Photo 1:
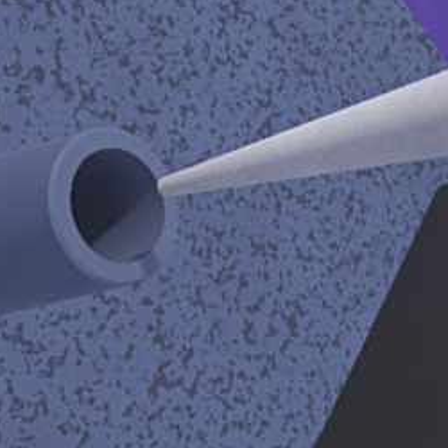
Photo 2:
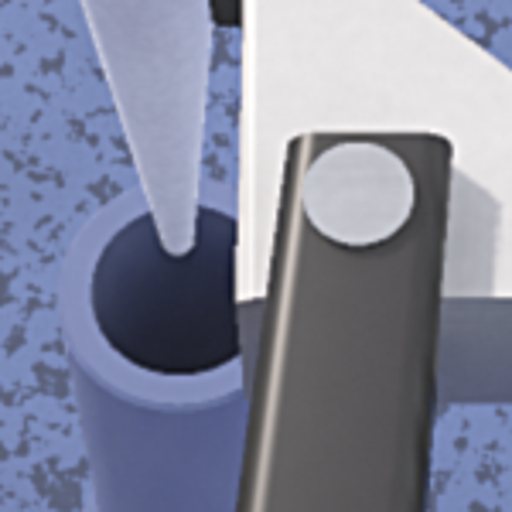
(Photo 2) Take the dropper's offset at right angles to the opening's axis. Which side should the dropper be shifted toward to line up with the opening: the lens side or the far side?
the lens side
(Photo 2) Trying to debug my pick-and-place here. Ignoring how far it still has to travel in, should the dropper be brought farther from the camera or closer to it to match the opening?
Closer
